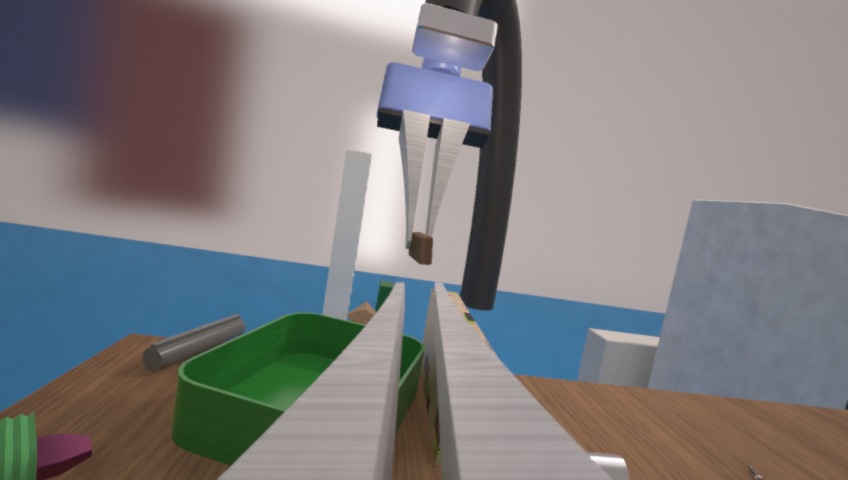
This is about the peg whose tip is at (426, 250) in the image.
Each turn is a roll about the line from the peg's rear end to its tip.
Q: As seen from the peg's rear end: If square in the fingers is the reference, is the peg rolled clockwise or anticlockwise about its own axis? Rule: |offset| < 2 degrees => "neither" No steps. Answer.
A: clockwise
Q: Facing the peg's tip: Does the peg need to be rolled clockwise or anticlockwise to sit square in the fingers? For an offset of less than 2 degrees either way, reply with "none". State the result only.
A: clockwise
